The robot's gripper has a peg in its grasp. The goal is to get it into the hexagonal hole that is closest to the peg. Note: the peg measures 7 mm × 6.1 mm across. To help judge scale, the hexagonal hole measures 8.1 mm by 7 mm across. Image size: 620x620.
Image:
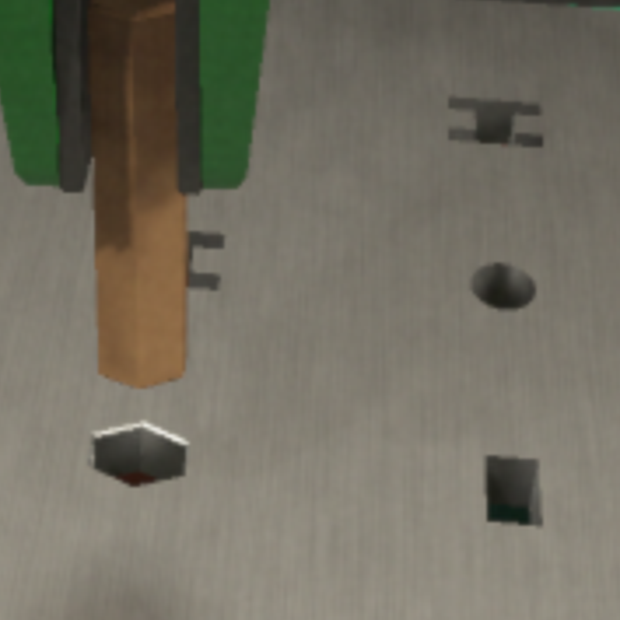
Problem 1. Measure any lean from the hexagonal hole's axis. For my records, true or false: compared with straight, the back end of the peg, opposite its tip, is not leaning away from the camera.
False
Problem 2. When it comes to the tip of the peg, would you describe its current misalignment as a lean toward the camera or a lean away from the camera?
Toward
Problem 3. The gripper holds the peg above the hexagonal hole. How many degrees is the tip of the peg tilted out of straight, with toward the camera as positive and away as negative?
+3°
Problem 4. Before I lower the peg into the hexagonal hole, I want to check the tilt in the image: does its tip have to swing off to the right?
No
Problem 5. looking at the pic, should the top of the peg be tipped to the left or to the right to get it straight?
right
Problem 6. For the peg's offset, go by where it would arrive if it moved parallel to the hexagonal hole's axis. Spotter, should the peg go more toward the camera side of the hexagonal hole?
No
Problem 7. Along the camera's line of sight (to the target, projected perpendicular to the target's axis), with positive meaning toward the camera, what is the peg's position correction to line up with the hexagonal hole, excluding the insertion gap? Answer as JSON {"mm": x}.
{"mm": -5}
